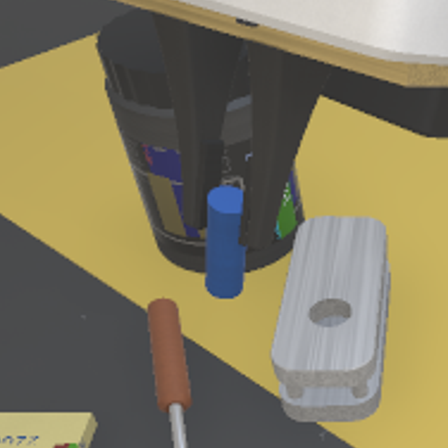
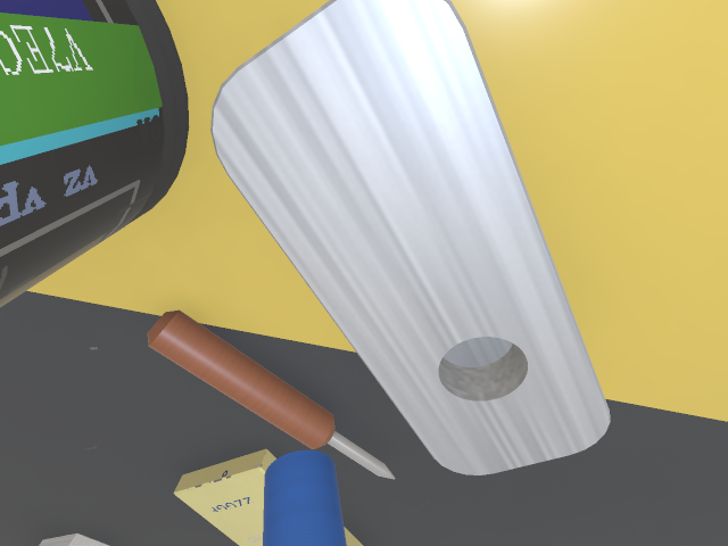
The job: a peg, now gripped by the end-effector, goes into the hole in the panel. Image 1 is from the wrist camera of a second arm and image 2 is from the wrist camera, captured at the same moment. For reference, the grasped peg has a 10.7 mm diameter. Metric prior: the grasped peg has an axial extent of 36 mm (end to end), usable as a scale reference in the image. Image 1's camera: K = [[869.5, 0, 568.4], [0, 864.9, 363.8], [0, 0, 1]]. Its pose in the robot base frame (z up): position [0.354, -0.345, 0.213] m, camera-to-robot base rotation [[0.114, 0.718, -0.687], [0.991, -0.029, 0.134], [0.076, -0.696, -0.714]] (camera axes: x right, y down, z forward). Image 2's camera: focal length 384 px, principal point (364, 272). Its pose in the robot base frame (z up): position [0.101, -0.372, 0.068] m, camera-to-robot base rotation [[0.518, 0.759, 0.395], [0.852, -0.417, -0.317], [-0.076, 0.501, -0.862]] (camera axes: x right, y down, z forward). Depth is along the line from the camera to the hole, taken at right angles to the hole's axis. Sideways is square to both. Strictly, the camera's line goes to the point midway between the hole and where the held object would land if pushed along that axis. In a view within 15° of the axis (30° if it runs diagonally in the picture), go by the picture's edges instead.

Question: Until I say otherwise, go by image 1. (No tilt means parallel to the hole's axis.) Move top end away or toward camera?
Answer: away

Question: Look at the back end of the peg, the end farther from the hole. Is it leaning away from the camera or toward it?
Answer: Toward it

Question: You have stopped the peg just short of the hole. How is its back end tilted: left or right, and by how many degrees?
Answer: Right, 11.7°

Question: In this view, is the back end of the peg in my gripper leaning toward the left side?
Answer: No

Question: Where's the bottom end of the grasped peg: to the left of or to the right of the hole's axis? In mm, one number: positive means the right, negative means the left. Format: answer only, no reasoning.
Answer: -28.9
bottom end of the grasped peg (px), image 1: (224, 285)
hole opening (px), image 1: (330, 312)
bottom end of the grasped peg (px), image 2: (300, 473)
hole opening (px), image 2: (482, 370)
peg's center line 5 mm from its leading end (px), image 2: (302, 506)
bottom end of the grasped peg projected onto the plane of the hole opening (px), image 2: (312, 420)
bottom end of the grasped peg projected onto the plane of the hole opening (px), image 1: (230, 309)

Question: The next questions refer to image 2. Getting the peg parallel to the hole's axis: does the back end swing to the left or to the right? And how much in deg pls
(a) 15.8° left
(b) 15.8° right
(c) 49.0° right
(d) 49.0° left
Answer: a

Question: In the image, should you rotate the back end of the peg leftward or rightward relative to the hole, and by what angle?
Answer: Leftward, 15.8°
